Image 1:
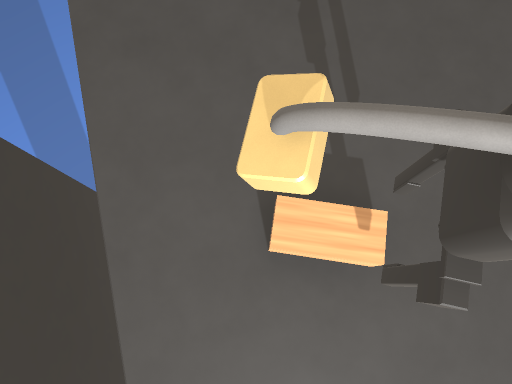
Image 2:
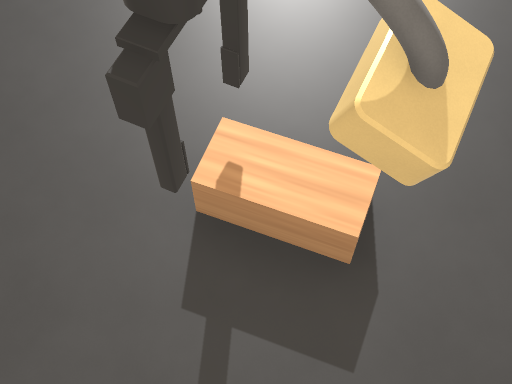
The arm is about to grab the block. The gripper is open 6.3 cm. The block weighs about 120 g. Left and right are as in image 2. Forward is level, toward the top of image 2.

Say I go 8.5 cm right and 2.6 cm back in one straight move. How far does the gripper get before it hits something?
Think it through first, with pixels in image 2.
Path of the gripper's tip: (206, 125) to (357, 164)
Height above the table: 7.0 cm to 7.0 cm
Nothing is in the way.
Answer: All the way
